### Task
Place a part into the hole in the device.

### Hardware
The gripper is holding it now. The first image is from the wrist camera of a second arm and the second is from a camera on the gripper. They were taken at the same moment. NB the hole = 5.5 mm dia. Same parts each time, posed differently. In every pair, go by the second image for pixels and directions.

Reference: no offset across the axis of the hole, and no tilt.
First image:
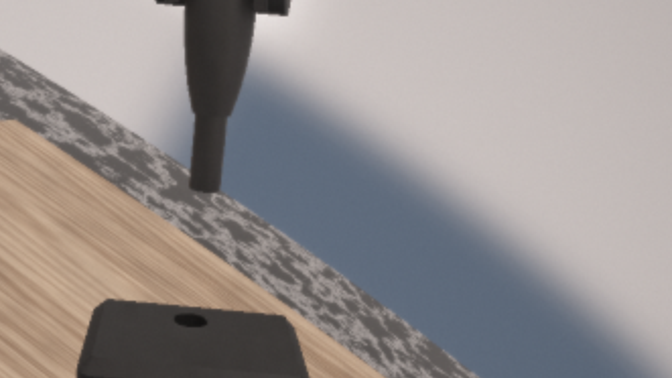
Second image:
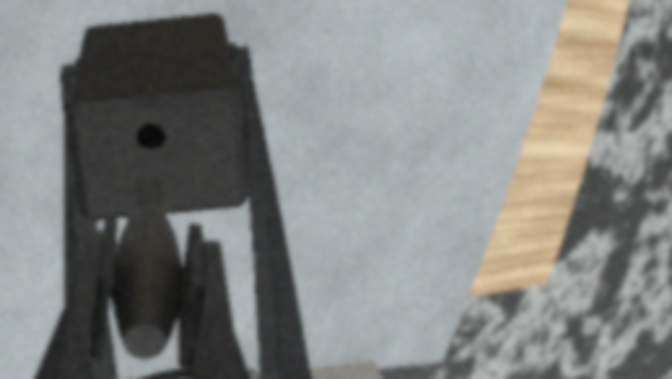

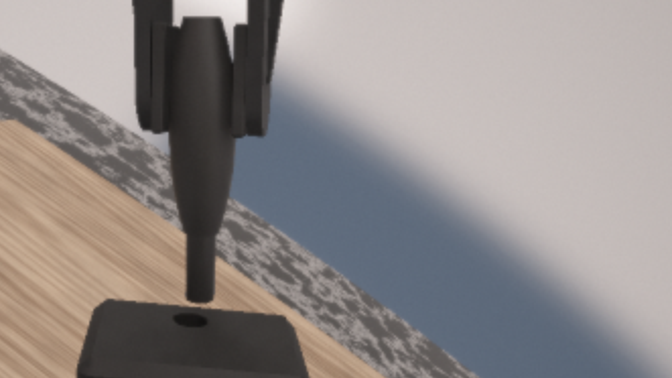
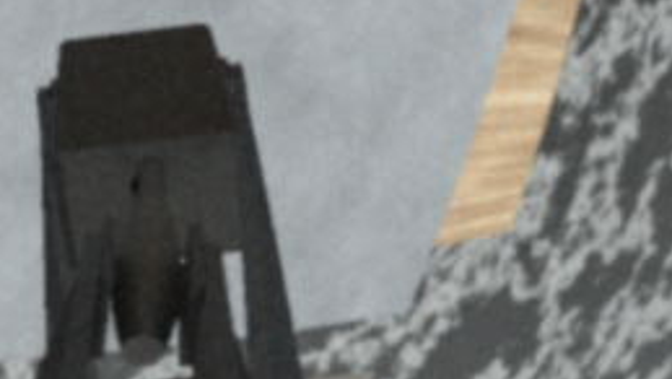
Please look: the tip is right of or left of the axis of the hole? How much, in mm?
right, 1 mm
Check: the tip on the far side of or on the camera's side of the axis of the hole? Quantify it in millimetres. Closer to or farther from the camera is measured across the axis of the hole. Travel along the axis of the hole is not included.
camera's side, 4 mm
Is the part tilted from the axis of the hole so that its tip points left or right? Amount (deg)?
right, 5°
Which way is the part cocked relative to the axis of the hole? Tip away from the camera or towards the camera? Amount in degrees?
towards, 1°
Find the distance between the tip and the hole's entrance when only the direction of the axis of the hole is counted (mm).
2 mm

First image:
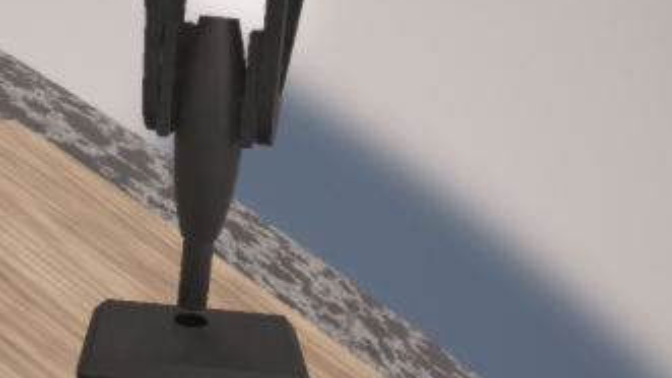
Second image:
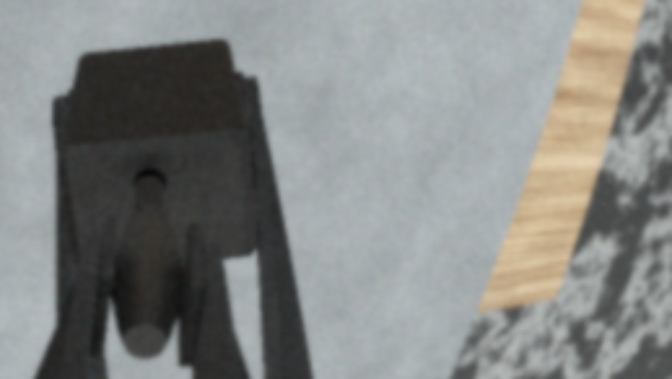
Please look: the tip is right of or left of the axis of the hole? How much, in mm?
0 mm
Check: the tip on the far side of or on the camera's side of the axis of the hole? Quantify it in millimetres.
0 mm
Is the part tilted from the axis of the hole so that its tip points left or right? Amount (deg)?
0°
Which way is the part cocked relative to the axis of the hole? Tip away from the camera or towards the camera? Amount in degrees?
0°
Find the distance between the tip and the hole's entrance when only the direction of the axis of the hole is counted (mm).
2 mm
